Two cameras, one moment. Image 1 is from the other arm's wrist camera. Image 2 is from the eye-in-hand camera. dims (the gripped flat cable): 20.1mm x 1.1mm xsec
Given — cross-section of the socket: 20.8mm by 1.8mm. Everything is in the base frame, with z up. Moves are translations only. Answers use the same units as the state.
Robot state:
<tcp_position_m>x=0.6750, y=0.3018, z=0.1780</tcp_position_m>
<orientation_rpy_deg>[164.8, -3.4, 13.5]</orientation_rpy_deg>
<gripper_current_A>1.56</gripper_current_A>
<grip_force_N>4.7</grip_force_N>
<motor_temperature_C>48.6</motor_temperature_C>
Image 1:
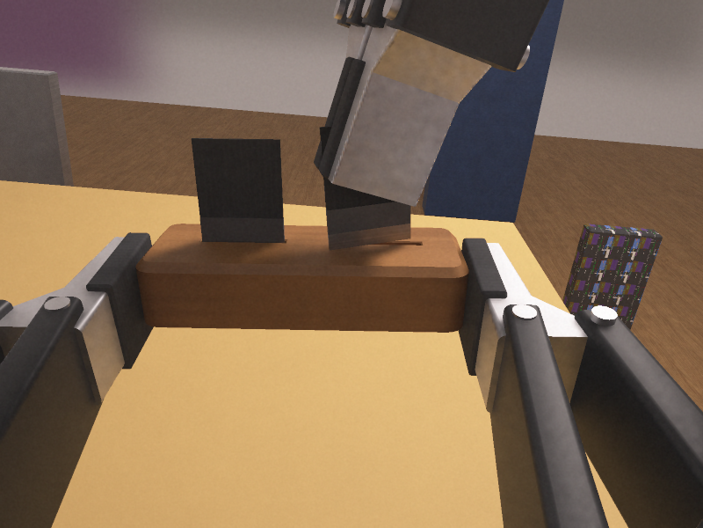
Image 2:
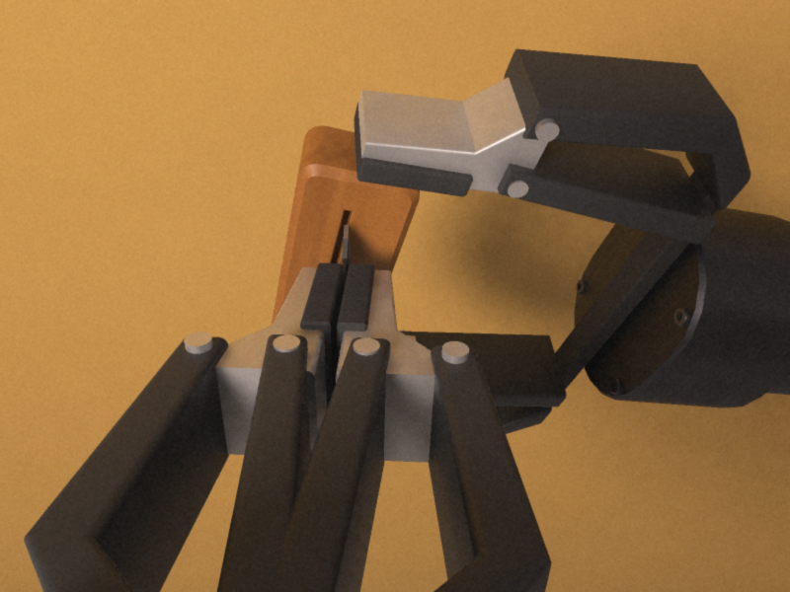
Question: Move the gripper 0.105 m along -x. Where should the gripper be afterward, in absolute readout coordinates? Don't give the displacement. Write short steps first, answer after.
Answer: Now at x=0.6750, y=0.3018, z=0.1780
Move by x=-0.1050, y=0.0000, z=0.0000
x: 0.6750 - 0.1050 = 0.5700
y: 0.3018 + 0.0000 = 0.3018
z: 0.1780 + 0.0000 = 0.1780
So: x=0.5700, y=0.3018, z=0.1780
